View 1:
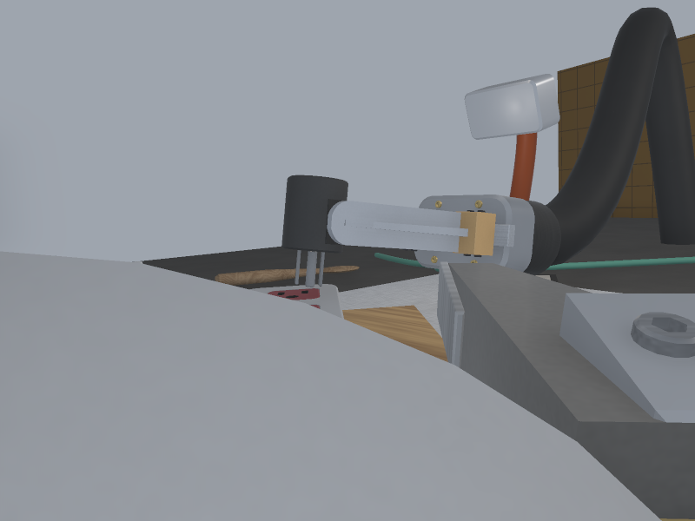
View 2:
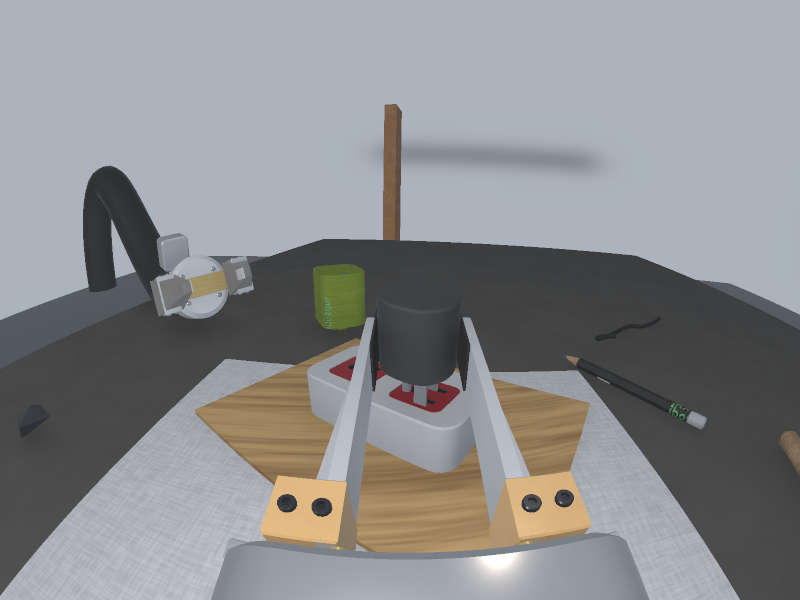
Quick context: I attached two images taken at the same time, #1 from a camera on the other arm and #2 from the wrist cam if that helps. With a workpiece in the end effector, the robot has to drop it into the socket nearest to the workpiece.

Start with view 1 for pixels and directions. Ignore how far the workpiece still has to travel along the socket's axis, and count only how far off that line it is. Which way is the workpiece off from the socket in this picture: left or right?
right

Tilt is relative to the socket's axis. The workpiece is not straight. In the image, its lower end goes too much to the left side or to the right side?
left

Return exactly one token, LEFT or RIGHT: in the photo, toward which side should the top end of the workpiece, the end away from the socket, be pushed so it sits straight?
LEFT

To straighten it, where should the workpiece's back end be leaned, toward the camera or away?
It should be leaned toward the camera.

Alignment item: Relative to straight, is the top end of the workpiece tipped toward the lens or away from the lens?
The top end is tipped 4.8° away from the lens.

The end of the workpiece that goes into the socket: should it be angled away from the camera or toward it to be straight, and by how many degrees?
Away from the camera, 4.8°
